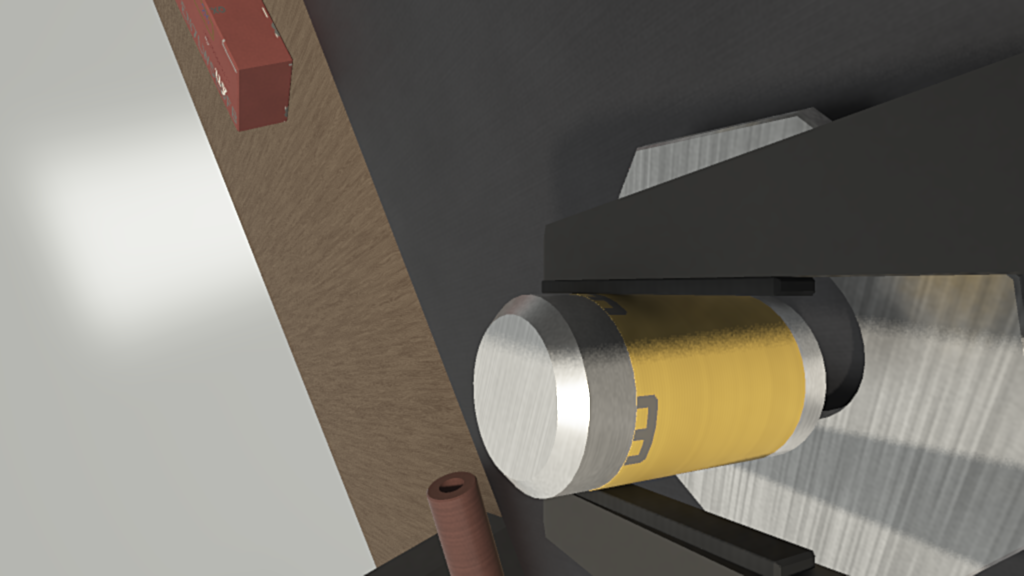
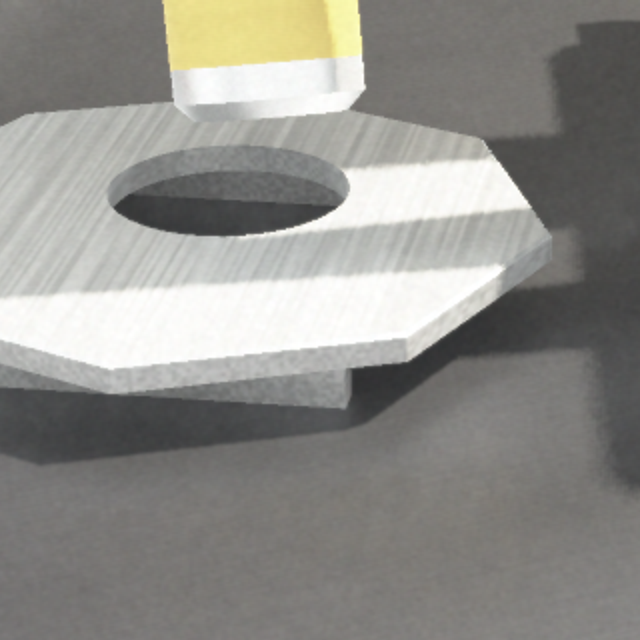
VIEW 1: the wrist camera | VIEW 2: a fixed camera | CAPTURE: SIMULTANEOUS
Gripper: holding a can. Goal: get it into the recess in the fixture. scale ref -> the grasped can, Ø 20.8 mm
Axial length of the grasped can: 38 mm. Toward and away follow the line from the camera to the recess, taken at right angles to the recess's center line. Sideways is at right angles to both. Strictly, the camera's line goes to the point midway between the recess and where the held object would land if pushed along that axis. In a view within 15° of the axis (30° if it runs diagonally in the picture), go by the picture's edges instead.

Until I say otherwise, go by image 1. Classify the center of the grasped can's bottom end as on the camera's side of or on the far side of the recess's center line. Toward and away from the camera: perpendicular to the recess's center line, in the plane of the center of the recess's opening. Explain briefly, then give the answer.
Image 1: leading end at (763, 373), recess at (773, 332)
Image 2: leading end at (271, 115), recess at (229, 189)
Let g be the gap along the axis, d the offset away from image 1's camera, and s the offset downward in image 1
s ≈ 3.9 mm
In image 1 it looks 3.8 mm out along the axis: 0.7 g + 0.71 d - 0.02 s = 3.8
In image 2 it looks 7.8 mm out along the axis: 0.93 g - 0.23 d - 0.29 s = 7.8
Solving: g = 8.8 mm, d = -3.2 mm
Final answer: Camera's side

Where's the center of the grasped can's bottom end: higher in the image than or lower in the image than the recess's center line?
Lower

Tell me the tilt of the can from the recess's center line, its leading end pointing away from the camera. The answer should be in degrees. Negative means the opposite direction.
10

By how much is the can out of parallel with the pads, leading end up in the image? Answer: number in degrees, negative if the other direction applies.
0

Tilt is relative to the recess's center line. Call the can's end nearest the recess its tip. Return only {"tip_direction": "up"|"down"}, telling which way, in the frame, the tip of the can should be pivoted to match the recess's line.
{"tip_direction": "up"}

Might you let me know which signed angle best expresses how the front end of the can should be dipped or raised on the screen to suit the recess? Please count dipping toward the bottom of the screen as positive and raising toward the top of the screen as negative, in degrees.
-17°
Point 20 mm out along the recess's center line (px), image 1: (674, 388)
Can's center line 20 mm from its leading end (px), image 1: (646, 383)
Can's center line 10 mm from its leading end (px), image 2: (262, 22)
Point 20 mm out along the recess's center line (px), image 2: (221, 15)
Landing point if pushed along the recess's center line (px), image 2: (274, 191)
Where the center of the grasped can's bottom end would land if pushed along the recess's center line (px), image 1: (805, 347)

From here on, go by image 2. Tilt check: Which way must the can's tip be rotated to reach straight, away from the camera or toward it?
The tip must be rotated 19° away from the camera.

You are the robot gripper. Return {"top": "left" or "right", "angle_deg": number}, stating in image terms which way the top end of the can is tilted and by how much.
{"top": "left", "angle_deg": 3}
